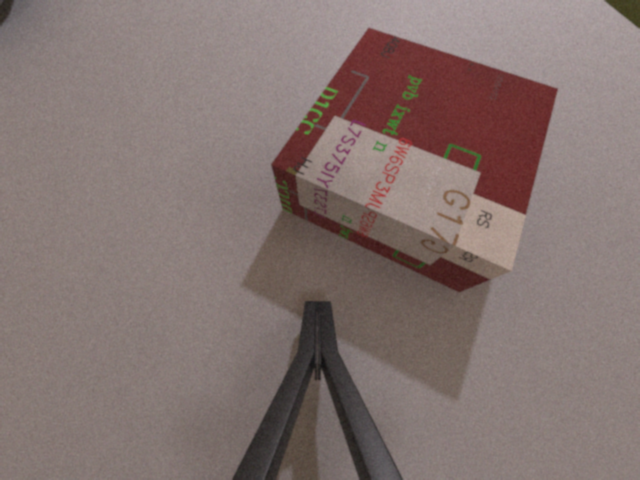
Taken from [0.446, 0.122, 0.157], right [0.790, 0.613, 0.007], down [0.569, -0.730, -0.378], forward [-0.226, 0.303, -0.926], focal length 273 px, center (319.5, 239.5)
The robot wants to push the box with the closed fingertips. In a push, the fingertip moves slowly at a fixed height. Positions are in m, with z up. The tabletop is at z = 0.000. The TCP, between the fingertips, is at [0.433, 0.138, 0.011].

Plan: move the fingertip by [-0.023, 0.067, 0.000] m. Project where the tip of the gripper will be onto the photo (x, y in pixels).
[355, 197]

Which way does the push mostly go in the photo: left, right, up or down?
up

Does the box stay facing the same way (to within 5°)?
No.

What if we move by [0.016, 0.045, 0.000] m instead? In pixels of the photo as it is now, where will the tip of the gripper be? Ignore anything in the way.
[389, 261]

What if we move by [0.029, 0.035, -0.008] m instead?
[396, 292]

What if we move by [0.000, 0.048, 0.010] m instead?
[371, 235]
